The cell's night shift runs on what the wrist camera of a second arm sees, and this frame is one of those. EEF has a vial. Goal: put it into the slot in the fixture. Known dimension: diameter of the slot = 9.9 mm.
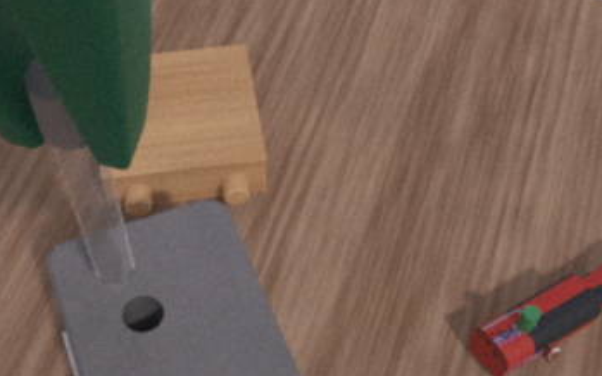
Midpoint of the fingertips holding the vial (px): [78, 134]

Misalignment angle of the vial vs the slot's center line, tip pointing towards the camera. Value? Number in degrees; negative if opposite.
-1

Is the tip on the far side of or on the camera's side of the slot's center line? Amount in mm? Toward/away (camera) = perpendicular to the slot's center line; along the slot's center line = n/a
Far side, 6 mm

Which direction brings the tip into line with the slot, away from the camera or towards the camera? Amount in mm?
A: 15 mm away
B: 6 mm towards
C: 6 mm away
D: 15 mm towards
B
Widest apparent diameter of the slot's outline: 42 px
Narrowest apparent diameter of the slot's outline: 36 px
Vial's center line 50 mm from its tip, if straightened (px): [78, 142]
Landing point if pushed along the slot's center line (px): [122, 294]
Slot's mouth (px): [142, 313]
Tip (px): [119, 285]
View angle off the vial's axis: 31°
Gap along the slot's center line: 5 mm
